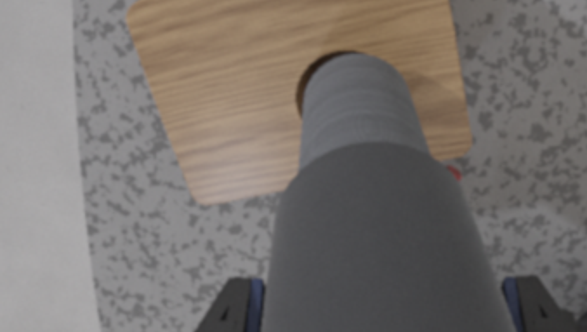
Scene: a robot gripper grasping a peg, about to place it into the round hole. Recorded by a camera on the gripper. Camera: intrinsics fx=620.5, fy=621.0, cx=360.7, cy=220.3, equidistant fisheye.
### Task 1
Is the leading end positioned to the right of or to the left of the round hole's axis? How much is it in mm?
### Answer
3.0 mm right
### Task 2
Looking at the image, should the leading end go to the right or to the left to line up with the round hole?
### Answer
Left
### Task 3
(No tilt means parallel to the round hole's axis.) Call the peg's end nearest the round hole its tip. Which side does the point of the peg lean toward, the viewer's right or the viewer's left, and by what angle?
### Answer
The viewer's left, 3.4°
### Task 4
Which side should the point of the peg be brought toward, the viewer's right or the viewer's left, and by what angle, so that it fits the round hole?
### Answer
The viewer's right, 3.4°
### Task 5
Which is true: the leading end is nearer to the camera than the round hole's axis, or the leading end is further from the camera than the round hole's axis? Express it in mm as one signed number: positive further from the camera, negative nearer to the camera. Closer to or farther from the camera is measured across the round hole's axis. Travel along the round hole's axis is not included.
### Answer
-2.7
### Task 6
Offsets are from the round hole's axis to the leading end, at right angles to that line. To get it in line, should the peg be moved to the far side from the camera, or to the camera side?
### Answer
To the far side from the camera, 2.7 mm.
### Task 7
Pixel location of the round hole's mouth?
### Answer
[346, 99]
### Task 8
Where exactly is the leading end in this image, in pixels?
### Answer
[357, 102]
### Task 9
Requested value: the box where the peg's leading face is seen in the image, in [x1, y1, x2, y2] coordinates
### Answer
[311, 58, 402, 143]
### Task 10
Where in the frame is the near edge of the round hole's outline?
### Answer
[349, 50]
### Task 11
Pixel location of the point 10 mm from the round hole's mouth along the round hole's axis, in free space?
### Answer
[345, 111]
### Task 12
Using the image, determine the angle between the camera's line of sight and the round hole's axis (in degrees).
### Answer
21.7
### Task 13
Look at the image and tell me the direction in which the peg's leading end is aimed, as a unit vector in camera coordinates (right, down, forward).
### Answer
[-0.05, -0.54, 0.84]
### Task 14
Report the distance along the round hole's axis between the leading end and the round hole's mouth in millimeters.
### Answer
8.7 mm
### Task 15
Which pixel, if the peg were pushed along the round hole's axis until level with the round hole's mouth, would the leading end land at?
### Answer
[357, 91]
